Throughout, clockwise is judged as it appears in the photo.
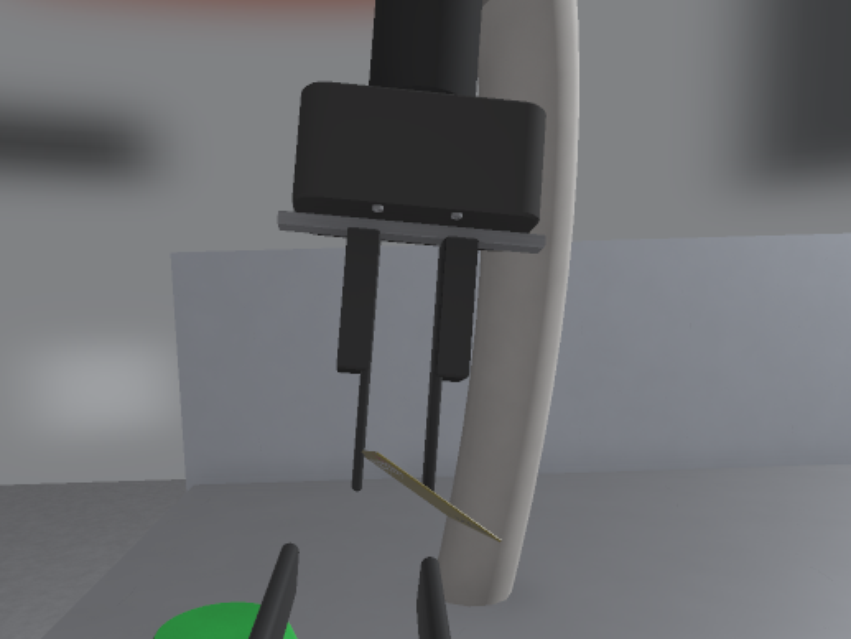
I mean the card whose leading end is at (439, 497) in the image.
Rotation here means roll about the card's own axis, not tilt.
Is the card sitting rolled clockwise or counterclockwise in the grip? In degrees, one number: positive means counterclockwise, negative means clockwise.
-31
